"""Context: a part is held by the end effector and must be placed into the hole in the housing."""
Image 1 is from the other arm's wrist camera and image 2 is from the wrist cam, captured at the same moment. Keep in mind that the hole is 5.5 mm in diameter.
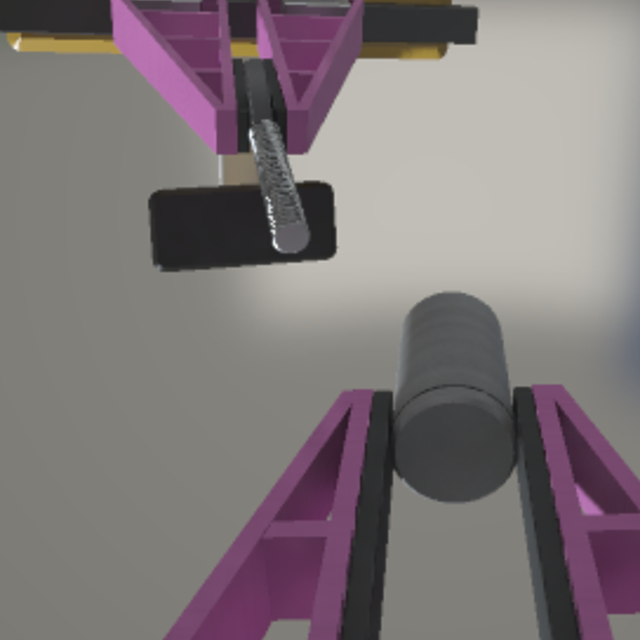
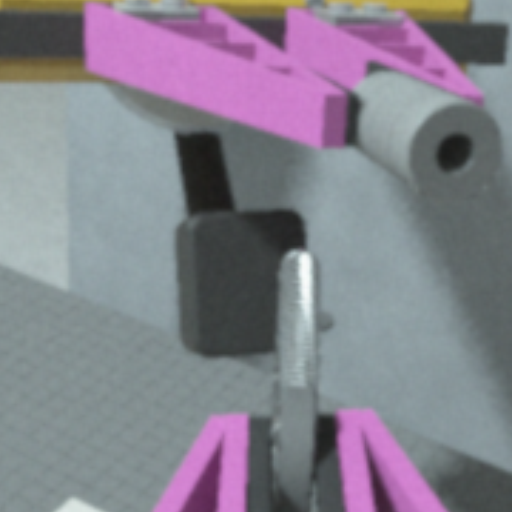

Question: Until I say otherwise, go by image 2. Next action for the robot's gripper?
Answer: Swing the part's back end 16.3° to the right and 11.8° toward the top of the picture, pivoting on its tip. Shift the part 21.3 mm to the right and 12.7 mm toward the top of the picture. Then slide it straight in.
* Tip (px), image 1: (291, 239)
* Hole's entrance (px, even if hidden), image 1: (451, 336)
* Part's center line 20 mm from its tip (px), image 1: (273, 168)
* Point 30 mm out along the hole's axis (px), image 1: (449, 253)
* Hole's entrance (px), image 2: (455, 153)
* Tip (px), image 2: (300, 266)
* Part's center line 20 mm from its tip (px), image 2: (297, 362)
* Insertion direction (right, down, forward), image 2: [-0.25, -0.27, 0.93]
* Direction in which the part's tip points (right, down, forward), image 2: [0.04, -0.47, 0.88]
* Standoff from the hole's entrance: 2.4 mm
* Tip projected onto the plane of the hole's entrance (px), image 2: (295, 260)
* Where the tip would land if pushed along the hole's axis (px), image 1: (288, 245)
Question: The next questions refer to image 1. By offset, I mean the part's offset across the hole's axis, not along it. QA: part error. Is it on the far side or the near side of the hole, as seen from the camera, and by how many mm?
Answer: Near side, 8.9 mm
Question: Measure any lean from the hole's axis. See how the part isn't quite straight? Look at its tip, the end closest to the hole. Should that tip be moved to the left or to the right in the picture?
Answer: Left
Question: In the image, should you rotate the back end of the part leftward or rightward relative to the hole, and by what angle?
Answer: Rightward, 18.1°
